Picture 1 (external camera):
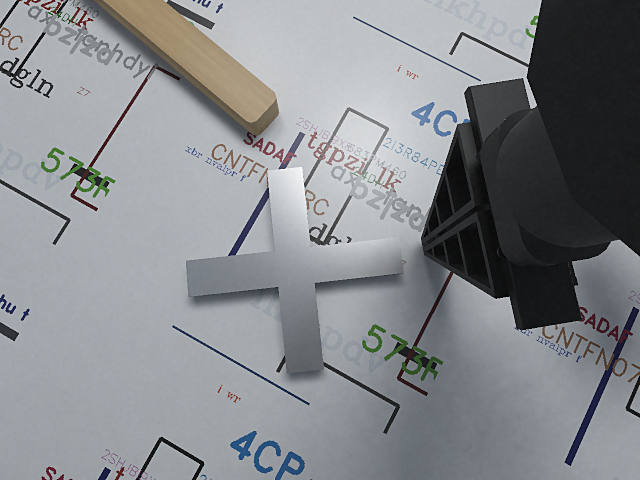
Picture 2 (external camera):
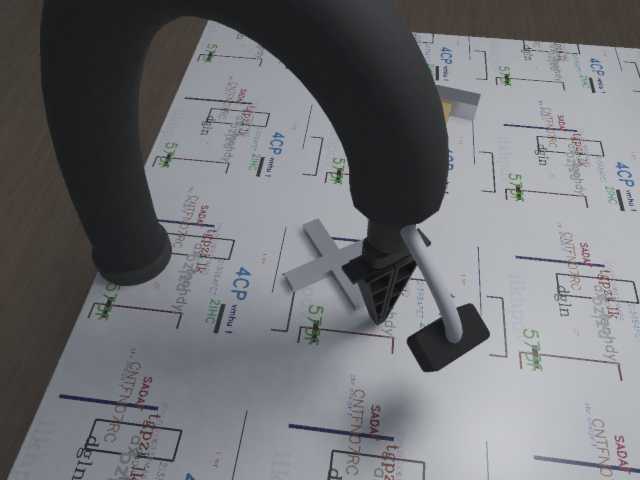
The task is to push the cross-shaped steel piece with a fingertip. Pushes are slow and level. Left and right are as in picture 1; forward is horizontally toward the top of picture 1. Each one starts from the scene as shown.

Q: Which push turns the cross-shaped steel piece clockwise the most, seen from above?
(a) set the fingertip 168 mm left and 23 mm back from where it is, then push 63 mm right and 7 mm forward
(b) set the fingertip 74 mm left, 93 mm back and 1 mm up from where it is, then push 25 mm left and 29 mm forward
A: (b)
